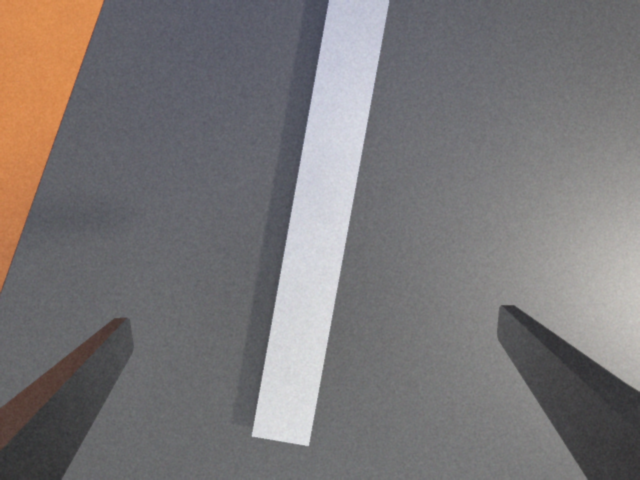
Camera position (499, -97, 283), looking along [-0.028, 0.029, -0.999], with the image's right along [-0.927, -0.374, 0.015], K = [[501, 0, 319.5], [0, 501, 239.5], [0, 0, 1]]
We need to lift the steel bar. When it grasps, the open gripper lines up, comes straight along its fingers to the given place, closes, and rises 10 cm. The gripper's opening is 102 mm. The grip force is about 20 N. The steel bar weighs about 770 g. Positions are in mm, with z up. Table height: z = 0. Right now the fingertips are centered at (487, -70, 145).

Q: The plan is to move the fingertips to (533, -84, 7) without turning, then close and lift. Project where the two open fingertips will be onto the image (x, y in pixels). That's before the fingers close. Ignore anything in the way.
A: (153, 222) and (339, 217)

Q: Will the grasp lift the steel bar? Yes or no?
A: No
